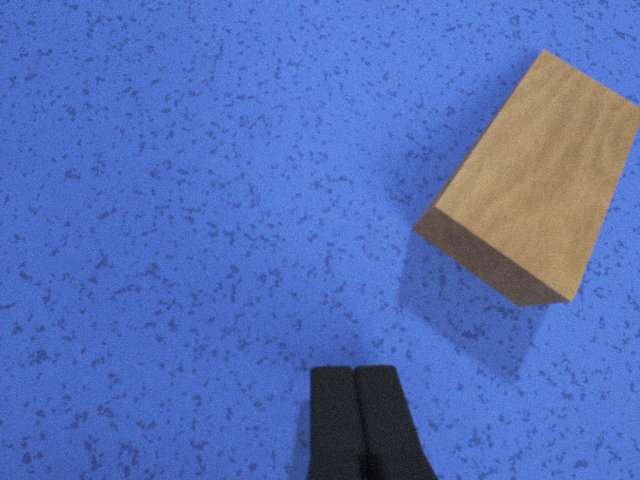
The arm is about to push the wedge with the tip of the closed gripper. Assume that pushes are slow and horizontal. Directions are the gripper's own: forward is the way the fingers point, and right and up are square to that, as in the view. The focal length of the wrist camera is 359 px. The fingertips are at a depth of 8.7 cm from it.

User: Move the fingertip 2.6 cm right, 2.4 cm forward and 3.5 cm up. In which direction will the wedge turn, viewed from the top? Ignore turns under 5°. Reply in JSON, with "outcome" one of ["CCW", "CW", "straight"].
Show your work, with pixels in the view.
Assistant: The push goes from (352, 381) to (441, 212).
In the view, it goes mostly up.
The center of mass is at (527, 183).
The push's line passes left of the center of mass.
Pushing up, left of the center of mass, turns it clockwise.
Answer: {"outcome": "CW"}

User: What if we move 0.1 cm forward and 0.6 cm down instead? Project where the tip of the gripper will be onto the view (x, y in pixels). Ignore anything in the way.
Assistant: (351, 399)

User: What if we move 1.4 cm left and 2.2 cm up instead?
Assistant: (291, 303)
